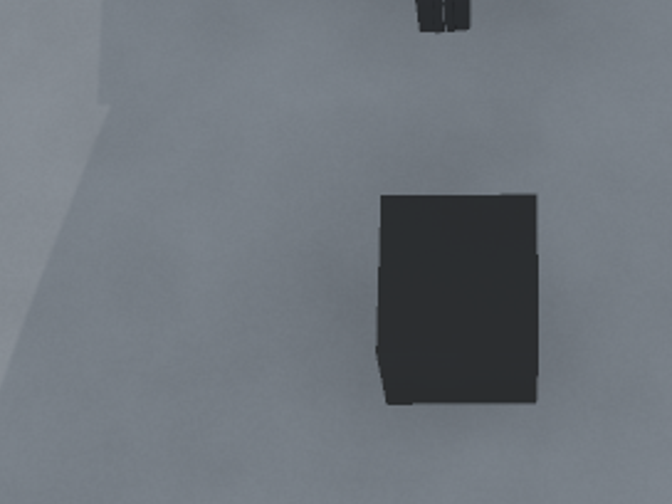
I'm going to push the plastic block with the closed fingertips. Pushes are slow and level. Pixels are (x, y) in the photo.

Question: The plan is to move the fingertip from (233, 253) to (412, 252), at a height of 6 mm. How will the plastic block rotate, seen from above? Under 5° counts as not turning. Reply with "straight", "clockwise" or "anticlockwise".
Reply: clockwise
